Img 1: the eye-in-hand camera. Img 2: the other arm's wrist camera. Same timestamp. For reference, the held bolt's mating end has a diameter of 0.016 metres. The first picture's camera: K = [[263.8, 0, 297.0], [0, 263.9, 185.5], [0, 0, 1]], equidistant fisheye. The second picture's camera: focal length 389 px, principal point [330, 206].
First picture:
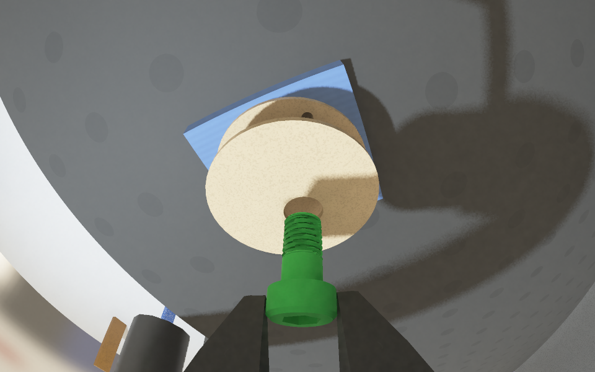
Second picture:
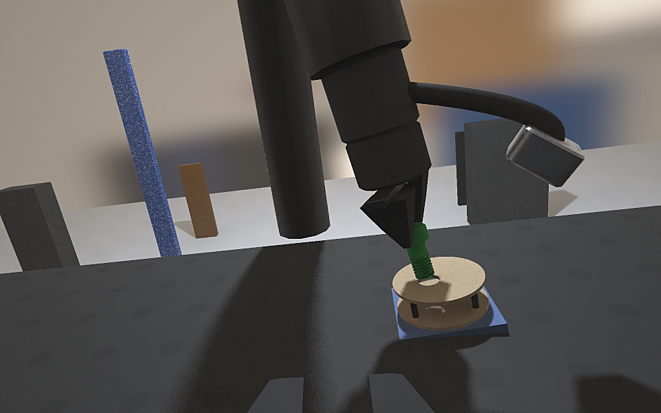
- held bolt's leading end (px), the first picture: [302, 222]
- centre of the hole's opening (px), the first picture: [303, 211]
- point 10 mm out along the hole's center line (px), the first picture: [304, 229]
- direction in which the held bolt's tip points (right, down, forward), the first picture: [0.02, -0.73, 0.68]
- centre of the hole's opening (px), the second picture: [428, 280]
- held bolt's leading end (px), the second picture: [425, 275]
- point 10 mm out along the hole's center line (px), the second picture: [426, 269]
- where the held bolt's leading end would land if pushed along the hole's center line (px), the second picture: [426, 279]
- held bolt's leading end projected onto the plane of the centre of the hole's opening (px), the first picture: [302, 215]

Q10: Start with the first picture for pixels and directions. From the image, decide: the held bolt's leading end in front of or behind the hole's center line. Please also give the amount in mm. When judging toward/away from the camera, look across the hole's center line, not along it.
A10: behind, 2.3 mm

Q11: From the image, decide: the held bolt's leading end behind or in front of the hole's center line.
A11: behind

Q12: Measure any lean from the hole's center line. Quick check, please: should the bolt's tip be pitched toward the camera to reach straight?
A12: No

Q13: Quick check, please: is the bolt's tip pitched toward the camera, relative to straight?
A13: Yes

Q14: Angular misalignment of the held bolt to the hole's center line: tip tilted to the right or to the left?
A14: right

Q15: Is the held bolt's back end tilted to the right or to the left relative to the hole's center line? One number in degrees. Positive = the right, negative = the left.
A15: -4

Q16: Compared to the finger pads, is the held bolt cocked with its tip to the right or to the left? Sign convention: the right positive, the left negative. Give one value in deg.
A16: 3

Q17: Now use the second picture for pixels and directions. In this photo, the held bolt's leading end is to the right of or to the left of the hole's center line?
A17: left

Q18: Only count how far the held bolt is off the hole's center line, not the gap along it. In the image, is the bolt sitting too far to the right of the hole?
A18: No
